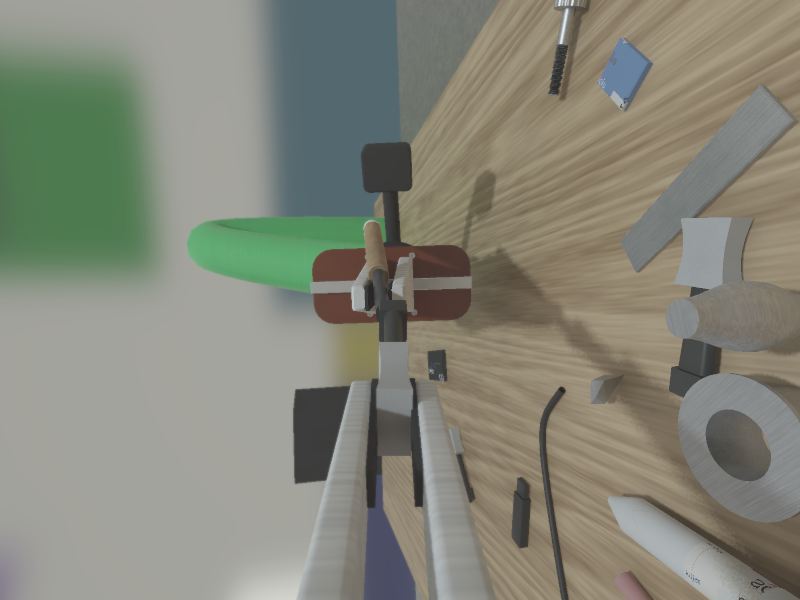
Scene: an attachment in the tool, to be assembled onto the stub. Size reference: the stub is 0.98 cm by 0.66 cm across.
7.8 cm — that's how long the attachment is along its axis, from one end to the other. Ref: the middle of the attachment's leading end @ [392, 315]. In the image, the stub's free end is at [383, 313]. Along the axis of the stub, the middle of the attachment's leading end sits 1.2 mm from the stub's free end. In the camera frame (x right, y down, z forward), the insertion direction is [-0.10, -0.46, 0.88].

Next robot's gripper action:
Tilt the attachment's back end 4 degrees right and 6 degrees to the far side, pivoting on its leading end. Shift the attachment 0.004 m left and 0.001 m to the near side. Then push it straight on.
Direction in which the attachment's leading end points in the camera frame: [-0.02, -0.38, 0.92]
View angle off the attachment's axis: 24 degrees
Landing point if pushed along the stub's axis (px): [392, 313]
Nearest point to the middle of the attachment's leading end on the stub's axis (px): [383, 315]
